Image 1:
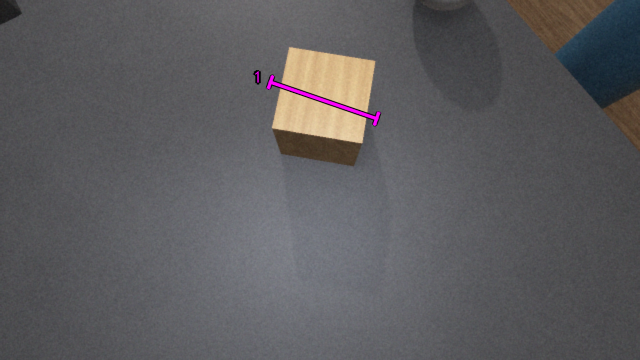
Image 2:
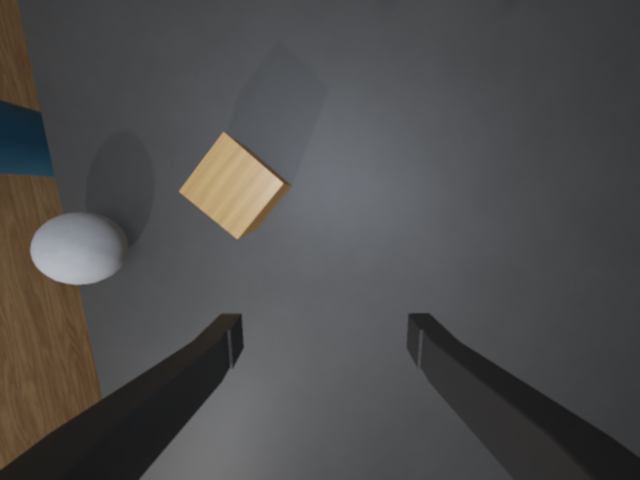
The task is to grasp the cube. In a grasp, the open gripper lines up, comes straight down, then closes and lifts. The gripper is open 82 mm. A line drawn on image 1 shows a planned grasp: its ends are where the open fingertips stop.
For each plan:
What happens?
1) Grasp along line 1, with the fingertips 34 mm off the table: It's held firmly, and lifts cleanly.
